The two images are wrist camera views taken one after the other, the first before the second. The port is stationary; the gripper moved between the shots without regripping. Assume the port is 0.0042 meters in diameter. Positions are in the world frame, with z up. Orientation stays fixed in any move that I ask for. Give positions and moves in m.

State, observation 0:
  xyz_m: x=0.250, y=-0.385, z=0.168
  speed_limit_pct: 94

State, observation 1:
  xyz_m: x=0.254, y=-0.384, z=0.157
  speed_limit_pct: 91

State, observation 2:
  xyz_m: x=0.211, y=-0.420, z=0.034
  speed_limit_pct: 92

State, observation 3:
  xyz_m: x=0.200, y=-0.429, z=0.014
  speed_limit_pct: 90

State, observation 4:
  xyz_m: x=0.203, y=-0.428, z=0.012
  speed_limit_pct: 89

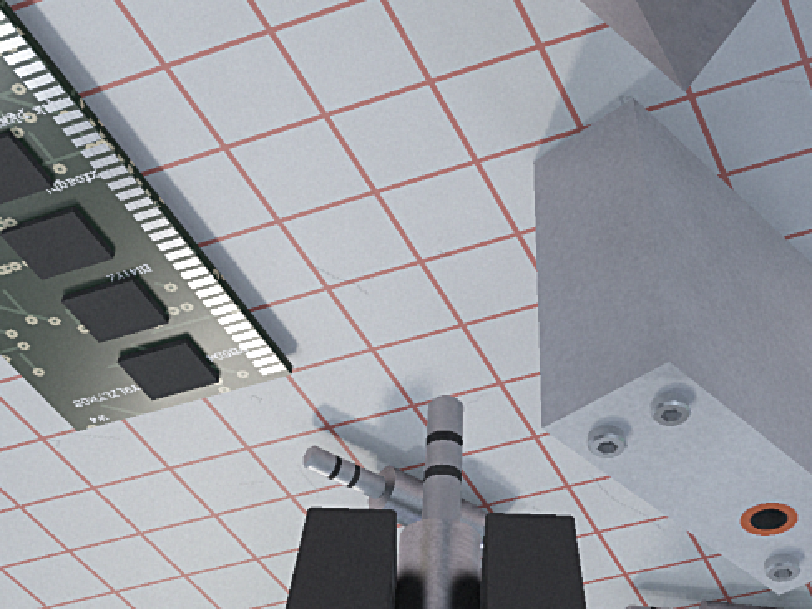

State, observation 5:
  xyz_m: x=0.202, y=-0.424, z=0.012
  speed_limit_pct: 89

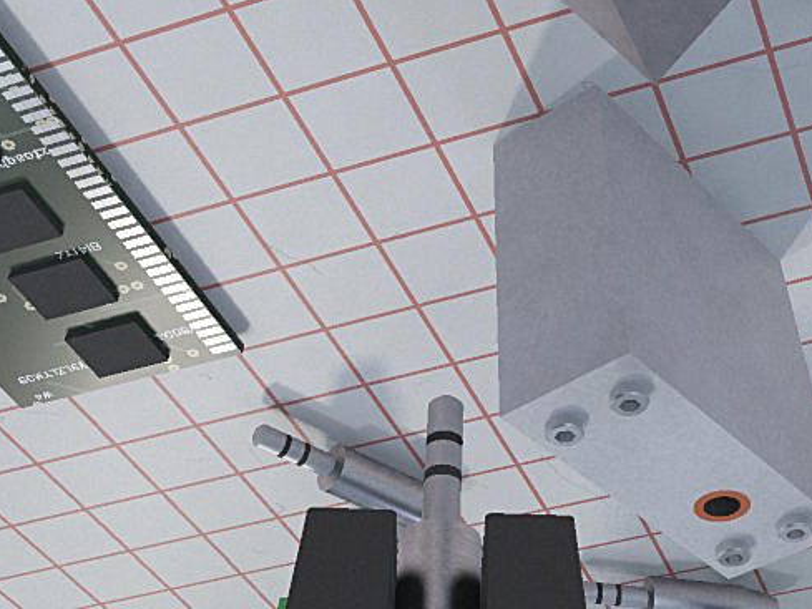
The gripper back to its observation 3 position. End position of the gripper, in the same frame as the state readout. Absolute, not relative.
x=0.200, y=-0.429, z=0.014
